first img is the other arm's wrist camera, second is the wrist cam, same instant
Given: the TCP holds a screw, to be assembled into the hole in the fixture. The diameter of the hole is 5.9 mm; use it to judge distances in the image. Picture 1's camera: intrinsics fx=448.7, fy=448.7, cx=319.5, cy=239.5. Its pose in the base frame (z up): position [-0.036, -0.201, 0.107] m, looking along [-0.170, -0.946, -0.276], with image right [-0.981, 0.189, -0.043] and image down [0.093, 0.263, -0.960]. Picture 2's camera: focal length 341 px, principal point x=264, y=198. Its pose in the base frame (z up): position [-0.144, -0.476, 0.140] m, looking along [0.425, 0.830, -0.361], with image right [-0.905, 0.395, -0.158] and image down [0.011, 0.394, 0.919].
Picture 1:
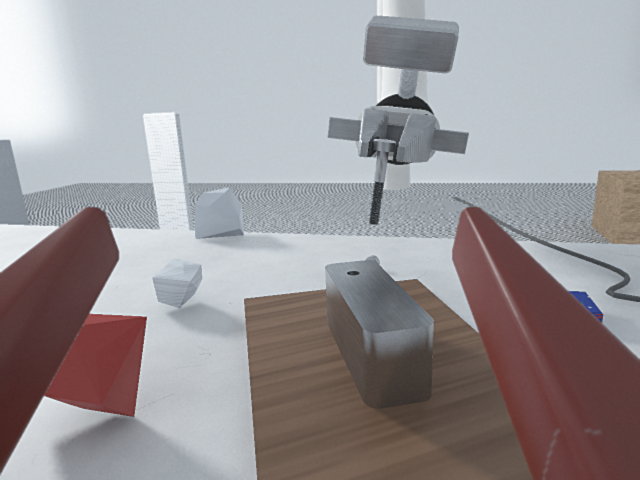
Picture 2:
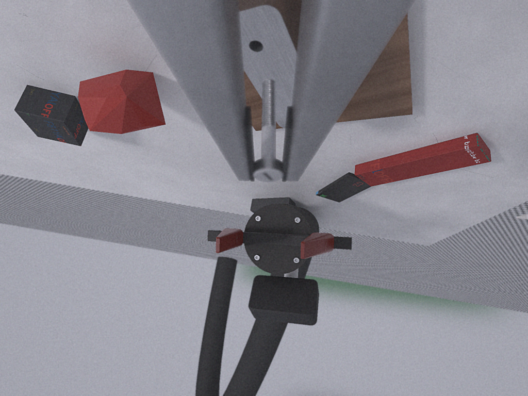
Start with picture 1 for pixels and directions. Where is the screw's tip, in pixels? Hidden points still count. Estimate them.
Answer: x=373, y=223

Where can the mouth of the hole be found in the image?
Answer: x=353, y=273

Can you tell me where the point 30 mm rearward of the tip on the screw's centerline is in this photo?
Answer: x=382, y=157

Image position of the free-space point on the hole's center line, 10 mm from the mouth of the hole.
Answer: x=352, y=252

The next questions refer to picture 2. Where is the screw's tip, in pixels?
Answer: x=269, y=82

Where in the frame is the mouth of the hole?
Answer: x=256, y=46

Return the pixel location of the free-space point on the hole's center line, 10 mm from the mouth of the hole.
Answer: x=251, y=65

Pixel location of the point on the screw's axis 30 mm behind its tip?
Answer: x=268, y=156

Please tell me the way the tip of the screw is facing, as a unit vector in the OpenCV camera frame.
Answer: [0.01, -0.93, 0.37]

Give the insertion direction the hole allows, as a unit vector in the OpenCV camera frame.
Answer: [0.16, -0.92, 0.36]

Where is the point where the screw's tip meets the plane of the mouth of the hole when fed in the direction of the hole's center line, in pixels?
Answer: x=278, y=37

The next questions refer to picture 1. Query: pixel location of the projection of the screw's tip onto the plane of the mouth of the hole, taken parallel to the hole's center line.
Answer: x=373, y=269

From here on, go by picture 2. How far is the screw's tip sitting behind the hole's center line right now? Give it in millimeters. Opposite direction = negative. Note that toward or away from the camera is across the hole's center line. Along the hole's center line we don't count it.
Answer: -7.0

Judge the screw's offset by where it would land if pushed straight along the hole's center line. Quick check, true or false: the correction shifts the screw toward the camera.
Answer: False

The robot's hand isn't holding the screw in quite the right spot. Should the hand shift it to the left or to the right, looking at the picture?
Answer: It should shift it to the left.

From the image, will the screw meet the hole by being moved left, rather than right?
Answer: Yes

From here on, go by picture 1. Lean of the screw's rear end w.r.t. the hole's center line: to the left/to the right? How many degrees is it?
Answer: right, 8°

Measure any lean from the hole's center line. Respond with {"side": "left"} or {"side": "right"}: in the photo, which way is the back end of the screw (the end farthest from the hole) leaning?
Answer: {"side": "right"}
